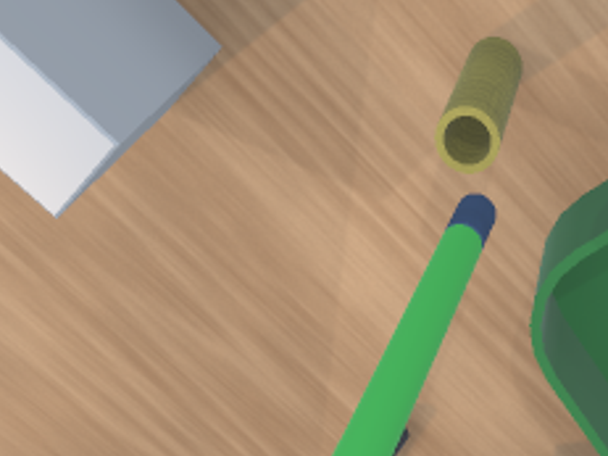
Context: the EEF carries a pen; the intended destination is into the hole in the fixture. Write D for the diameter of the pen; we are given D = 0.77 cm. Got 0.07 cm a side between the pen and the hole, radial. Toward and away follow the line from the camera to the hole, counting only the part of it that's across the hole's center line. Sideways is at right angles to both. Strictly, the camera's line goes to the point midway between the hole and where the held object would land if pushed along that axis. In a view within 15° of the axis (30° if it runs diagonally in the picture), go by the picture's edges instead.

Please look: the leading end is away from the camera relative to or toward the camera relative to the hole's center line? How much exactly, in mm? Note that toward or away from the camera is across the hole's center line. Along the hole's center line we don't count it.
away, 11.3 mm
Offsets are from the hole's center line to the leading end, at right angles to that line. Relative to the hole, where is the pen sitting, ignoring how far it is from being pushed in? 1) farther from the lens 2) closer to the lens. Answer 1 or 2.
1
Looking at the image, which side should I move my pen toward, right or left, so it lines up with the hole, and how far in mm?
Left, 6.1 mm
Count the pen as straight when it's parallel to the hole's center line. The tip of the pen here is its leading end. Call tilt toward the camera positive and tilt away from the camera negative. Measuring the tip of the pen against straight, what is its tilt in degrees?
+5°
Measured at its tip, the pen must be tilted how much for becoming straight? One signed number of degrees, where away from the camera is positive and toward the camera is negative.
+5°
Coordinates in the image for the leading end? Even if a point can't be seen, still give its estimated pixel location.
(477, 210)
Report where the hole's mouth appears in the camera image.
(467, 140)
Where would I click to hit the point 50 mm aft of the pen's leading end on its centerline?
(418, 337)
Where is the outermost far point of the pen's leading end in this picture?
(473, 223)
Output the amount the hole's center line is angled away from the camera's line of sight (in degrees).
19°
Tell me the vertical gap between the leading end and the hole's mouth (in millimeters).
1.4 mm
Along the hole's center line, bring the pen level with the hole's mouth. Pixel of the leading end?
(478, 207)
